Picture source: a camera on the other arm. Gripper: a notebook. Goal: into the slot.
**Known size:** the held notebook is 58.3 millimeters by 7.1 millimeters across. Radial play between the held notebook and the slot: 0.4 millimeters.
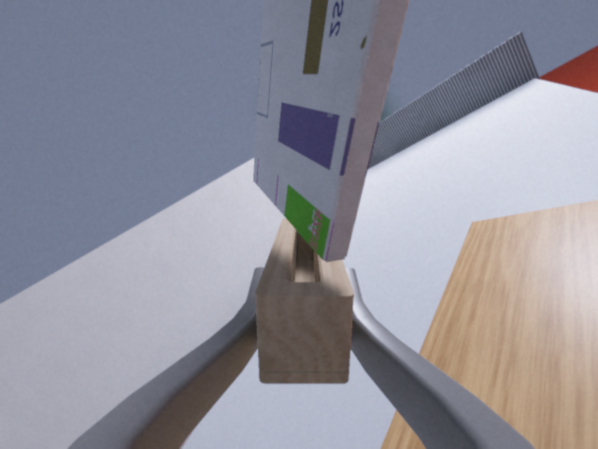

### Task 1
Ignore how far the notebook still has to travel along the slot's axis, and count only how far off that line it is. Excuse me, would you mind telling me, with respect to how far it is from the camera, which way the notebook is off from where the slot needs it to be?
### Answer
Too near the camera
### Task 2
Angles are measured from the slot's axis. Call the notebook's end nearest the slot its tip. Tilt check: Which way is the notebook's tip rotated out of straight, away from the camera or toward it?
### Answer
The tip is rotated 11° away from the camera.
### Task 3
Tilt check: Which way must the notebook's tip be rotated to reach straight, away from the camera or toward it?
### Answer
The tip must be rotated 11° toward the camera.
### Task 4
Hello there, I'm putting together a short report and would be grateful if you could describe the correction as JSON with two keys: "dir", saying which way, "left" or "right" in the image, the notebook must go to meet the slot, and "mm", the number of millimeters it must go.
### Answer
{"dir": "right", "mm": 5.7}
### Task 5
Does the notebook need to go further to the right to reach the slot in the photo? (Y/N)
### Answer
Y
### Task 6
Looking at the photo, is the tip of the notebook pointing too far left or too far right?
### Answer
It's pointing too far left.
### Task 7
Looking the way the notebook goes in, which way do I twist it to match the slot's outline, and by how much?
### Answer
Clockwise, 27°
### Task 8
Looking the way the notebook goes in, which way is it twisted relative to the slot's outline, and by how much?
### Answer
Counterclockwise, 27°
